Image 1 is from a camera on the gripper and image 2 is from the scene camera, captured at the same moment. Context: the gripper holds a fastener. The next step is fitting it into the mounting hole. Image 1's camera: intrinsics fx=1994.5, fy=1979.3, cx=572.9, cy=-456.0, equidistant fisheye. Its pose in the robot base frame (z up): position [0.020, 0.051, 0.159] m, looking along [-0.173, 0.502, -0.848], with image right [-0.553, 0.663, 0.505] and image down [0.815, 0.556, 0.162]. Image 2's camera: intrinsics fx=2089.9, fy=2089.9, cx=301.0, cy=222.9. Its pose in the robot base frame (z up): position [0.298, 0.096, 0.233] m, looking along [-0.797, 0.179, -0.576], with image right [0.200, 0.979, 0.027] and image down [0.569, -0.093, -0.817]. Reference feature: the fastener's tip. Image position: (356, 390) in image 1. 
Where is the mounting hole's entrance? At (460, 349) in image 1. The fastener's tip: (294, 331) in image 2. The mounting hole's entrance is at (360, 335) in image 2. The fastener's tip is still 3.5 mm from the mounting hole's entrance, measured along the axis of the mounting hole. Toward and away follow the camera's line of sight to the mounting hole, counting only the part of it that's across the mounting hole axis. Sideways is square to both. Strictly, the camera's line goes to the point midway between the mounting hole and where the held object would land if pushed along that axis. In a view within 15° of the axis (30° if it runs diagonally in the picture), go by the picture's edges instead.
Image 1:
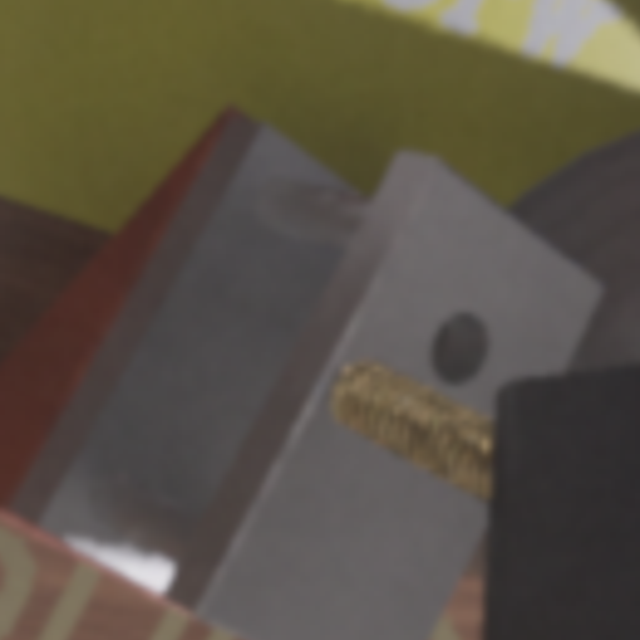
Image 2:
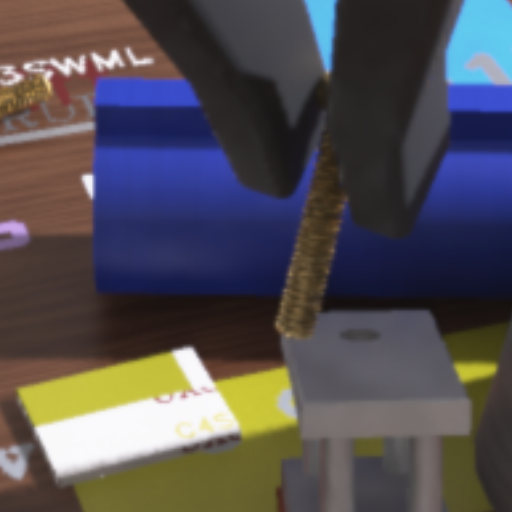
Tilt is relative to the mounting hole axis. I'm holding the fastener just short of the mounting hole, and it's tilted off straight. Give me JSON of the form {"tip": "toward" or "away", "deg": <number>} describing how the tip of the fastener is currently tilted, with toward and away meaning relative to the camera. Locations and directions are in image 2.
{"tip": "away", "deg": 5}
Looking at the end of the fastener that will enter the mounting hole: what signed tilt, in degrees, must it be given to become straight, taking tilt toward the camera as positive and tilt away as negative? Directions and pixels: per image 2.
5°
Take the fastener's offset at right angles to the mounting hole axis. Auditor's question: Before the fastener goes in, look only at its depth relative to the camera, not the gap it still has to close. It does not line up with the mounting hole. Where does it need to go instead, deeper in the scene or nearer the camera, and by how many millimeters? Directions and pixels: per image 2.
Deeper in the scene, 9.2 mm
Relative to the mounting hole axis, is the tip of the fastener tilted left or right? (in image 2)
Left
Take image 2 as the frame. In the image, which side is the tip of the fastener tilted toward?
Left
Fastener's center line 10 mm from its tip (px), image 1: (449, 440)
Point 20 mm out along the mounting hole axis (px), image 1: (633, 396)
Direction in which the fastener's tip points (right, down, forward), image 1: [-0.76, -0.11, 0.64]
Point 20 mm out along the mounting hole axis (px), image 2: (361, 209)
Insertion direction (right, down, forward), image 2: [0.00, 0.97, 0.26]
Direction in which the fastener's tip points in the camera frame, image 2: [-0.22, 0.92, 0.33]
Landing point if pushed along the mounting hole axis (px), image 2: (294, 353)
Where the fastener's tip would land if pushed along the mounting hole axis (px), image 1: (329, 381)
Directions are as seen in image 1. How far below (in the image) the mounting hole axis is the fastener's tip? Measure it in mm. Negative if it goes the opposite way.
5.9
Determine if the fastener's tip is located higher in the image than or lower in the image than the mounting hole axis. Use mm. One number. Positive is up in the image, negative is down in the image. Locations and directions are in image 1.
-5.9
